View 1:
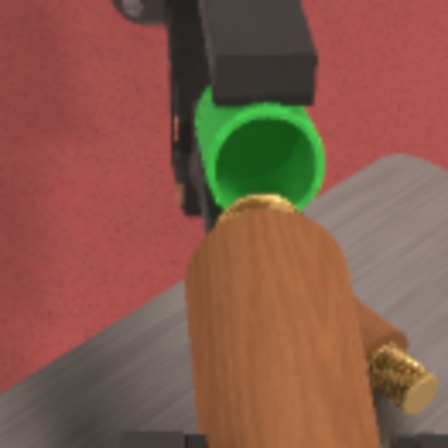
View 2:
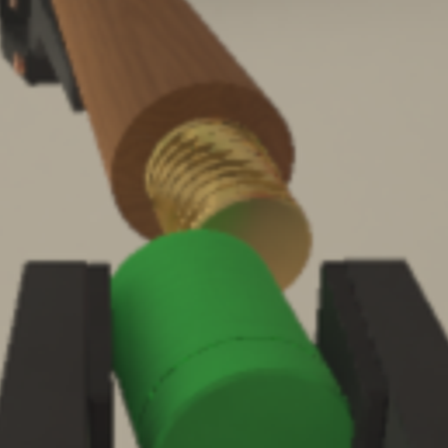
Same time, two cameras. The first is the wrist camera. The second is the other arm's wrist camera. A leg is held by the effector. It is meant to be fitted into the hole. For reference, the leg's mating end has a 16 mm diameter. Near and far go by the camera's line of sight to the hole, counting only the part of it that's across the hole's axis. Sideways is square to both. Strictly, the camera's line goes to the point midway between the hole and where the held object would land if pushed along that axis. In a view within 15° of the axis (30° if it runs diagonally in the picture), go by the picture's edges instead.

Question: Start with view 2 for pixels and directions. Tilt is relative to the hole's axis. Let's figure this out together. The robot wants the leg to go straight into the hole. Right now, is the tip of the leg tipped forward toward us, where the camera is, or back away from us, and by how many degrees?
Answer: Back away from us, 4 degrees.
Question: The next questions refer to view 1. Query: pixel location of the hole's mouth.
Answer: (265, 168)
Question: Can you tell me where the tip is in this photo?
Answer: (260, 239)
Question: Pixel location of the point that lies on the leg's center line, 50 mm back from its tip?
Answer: (279, 375)
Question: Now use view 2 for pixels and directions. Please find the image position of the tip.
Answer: (249, 253)
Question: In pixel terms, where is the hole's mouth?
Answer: (187, 308)
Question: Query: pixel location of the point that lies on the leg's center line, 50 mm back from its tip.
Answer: (154, 78)
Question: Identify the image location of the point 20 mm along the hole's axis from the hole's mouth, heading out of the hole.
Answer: (150, 226)
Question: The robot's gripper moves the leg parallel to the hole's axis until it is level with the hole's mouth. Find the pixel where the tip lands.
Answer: (269, 288)
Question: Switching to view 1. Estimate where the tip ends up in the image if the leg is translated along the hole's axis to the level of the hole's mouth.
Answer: (255, 221)
